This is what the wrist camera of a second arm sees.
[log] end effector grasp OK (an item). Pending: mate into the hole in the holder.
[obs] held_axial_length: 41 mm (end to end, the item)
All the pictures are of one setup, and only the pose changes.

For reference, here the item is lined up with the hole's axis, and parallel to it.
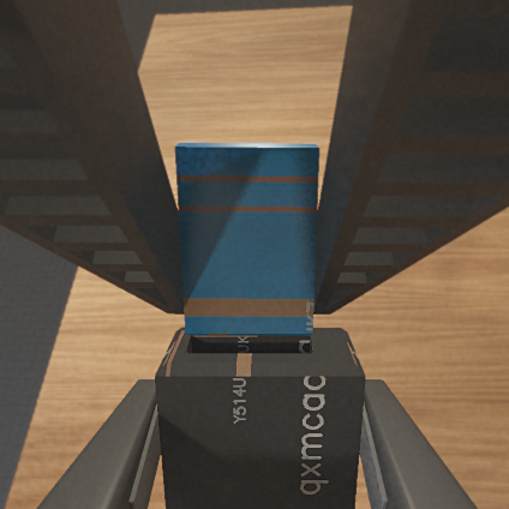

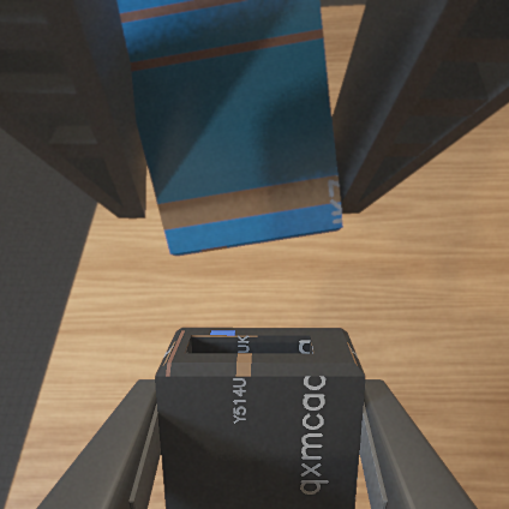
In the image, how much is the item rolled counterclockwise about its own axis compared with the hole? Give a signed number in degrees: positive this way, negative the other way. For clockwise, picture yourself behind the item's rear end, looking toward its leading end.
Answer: 0.1
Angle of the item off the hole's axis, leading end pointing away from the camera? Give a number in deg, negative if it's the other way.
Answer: 3.7
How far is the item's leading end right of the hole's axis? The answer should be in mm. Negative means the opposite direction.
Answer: 2
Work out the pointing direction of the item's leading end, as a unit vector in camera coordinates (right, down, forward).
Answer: [0.16, 0.92, 0.37]

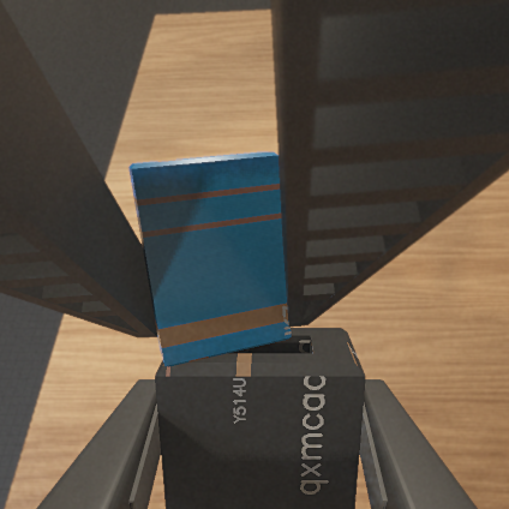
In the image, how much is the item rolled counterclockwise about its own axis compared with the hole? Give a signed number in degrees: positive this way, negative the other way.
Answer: 19.7
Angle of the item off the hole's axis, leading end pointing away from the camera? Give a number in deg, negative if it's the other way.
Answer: -0.4
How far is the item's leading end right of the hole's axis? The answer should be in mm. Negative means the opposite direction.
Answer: -6
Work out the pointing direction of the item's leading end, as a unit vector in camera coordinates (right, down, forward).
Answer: [0.08, 0.95, 0.31]

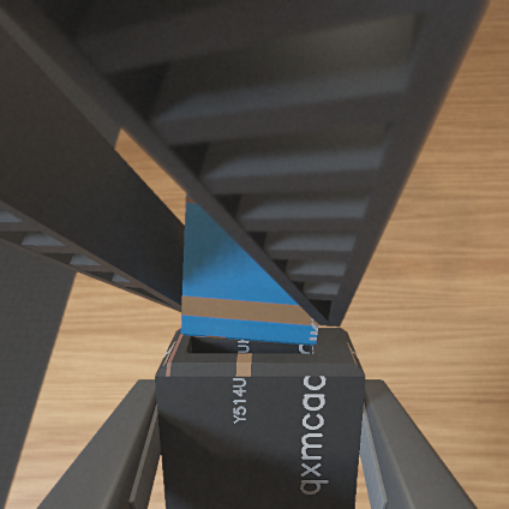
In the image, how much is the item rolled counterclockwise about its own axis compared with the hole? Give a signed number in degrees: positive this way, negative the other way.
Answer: 0.5
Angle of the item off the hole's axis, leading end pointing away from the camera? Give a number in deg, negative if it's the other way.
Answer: -0.2
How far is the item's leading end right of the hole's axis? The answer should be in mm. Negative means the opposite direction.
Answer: 0
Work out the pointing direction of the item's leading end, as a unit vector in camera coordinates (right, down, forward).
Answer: [-0.09, 0.95, 0.30]
